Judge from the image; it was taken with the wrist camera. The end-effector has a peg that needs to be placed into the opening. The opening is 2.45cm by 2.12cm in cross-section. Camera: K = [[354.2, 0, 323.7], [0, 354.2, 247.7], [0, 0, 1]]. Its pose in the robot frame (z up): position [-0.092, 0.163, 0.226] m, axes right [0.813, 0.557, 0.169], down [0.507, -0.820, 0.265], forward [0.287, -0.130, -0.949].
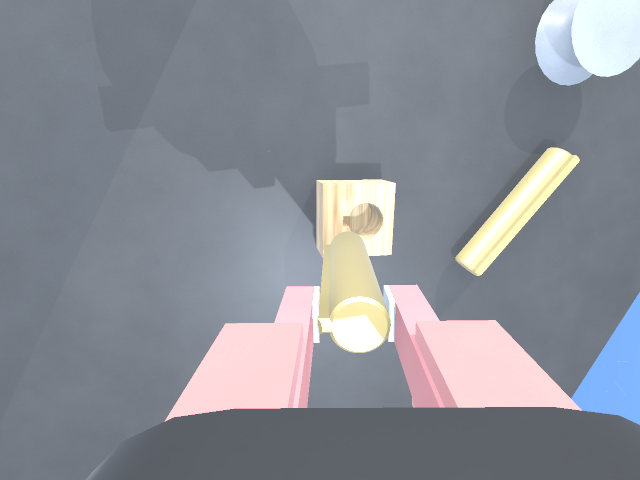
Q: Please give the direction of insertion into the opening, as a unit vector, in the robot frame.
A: [0.00, 0.00, -1.00]

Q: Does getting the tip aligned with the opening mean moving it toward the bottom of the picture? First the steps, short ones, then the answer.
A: Tip at [347, 247], opening at [366, 221]
Gap along the axis ≈ 4.2 mm
Pushed straight in, it lands at [345, 246]
Its miss has a component of 24.0 px toward the bottom of the picture
Scale that way ≈ 1.63 px/mm
Offset = 24.0 / 1.63 = 14.7 mm
So: No

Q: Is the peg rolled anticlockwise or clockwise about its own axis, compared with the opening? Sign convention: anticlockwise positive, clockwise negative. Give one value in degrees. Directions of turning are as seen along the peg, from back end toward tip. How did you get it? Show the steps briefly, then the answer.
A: Across its tip, its midline runs from [329, 248] to [365, 247]
Matched to the opening, that would run from [329, 247] to [365, 248]
So it's rolled about 2° anticlockwise
So: 2

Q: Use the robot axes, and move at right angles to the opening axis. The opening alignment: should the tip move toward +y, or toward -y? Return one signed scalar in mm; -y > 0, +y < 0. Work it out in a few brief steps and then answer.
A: Move to the right ≈ 12.1 mm, along [0.83, 0.57, 0.00]
Move toward the bottom of the picture ≈ -14.8 mm, along [0.57, -0.83, 0.00]
y: 12.1 × 0.57 + -14.8 × -0.83 = 19.2 mm
So: -19.2

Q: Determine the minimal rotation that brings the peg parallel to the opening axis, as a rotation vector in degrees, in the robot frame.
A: [-6, 9, 0]

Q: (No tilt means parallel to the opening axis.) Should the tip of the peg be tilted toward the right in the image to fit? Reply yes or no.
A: no

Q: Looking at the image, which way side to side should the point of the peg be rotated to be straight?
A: Left

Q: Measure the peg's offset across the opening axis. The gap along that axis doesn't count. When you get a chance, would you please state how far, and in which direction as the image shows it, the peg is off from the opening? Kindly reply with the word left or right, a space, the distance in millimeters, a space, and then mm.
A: left 12.1 mm

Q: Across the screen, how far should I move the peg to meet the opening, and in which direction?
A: 12.1 mm to the right

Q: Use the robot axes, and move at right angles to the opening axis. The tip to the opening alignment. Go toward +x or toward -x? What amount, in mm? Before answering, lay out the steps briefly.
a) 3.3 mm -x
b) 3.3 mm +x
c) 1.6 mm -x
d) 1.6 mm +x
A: Move to the right ≈ 12.1 mm, along [0.83, 0.57, 0.00]
Move toward the bottom of the picture ≈ -14.8 mm, along [0.57, -0.83, 0.00]
x: 12.1 × 0.83 + -14.8 × 0.57 = 1.6 mm
So: d

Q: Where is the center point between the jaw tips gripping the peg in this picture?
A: [351, 303]

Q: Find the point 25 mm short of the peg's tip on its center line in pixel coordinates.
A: [349, 260]

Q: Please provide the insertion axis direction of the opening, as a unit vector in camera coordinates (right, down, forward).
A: [-0.17, -0.27, 0.95]

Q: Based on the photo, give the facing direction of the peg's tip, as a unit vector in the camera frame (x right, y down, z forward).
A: [0.02, -0.26, 0.96]

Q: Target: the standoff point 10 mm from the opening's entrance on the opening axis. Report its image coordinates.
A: [371, 224]

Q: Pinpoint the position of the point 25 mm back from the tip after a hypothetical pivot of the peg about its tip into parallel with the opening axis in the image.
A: [358, 260]
